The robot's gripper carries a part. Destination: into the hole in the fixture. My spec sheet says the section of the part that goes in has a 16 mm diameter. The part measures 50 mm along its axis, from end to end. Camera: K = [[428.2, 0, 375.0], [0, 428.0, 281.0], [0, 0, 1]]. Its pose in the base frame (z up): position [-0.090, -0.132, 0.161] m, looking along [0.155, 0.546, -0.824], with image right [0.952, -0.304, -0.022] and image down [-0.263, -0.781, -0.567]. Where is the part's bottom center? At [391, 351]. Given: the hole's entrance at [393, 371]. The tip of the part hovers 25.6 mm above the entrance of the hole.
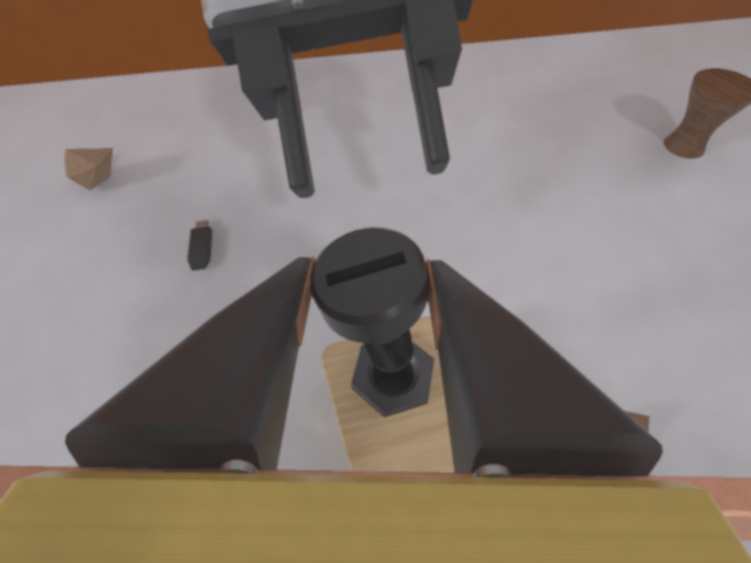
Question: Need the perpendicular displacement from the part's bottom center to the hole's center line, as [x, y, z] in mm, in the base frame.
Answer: [2.0, 3.0, 0.0]

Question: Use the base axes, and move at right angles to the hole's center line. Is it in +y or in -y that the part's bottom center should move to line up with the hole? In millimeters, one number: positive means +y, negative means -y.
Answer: 3.0

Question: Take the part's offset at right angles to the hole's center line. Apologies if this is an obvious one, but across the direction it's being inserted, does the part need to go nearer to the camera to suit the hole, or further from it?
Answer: further

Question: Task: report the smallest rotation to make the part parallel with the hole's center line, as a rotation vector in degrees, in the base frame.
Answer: [2, 8, 0]

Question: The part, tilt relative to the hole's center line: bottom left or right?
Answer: right

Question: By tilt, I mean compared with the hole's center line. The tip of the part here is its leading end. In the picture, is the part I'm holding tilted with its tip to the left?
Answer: No

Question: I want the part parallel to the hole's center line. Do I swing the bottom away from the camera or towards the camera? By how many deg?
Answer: towards, 1 degree

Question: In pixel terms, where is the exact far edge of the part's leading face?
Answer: [392, 333]

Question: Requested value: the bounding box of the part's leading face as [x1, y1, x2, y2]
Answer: [371, 333, 412, 371]

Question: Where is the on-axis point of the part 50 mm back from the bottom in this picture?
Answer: [365, 269]

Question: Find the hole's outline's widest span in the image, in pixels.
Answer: 43 px

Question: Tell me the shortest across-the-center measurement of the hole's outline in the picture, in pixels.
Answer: 40 px

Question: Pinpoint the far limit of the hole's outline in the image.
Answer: [393, 351]

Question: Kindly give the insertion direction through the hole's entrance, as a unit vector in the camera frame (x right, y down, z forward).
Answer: [0.02, 0.57, 0.82]

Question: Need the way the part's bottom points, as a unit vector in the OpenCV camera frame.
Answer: [0.16, 0.55, 0.82]

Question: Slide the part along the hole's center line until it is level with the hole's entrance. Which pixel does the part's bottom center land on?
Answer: [391, 379]
